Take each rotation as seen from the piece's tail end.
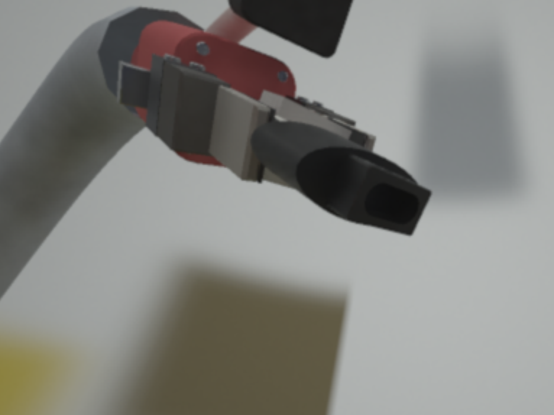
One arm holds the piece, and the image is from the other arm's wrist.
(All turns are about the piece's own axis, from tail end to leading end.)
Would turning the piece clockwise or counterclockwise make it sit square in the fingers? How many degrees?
Clockwise, 9.9°
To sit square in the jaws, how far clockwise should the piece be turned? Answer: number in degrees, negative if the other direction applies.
9.9
